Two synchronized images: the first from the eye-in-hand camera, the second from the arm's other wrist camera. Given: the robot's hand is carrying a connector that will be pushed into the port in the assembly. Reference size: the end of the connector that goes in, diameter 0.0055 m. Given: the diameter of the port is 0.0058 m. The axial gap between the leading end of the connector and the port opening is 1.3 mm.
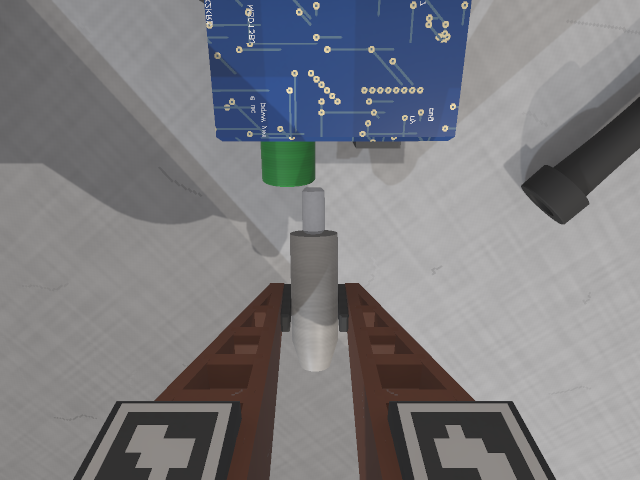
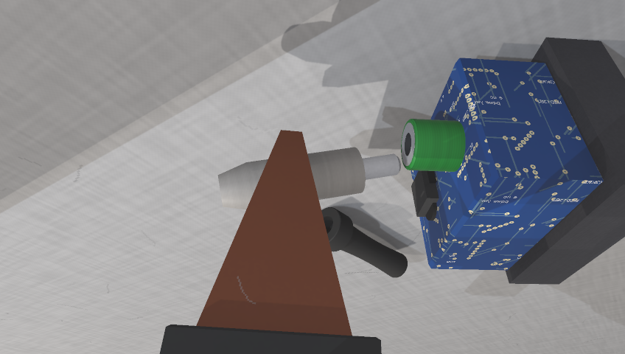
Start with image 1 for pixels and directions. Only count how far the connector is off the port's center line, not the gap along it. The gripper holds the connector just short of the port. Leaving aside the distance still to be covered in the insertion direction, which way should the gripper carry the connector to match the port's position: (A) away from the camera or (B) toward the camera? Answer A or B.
A
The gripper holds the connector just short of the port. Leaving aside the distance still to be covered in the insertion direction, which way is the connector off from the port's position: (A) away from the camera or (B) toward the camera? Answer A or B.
B
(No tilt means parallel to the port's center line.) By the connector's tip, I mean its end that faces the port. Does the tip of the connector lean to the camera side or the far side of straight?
It leans to the far side, by 13°.
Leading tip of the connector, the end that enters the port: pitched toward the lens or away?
Away
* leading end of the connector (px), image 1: x=313, y=187
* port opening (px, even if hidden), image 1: x=288, y=180
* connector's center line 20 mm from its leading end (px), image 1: x=314, y=269
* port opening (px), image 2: x=407, y=144
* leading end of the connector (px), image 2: x=397, y=163
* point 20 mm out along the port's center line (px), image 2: x=328, y=140
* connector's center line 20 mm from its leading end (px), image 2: x=322, y=175
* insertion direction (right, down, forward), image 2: [1.00, 0.04, 0.09]
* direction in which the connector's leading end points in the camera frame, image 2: [0.97, -0.15, 0.20]
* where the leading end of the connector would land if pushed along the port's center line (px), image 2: x=402, y=164
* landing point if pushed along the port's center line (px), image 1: x=313, y=182
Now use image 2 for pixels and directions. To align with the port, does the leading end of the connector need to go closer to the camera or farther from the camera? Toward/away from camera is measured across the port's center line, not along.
closer
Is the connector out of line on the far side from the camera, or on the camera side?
On the far side from the camera, 3.5 mm.
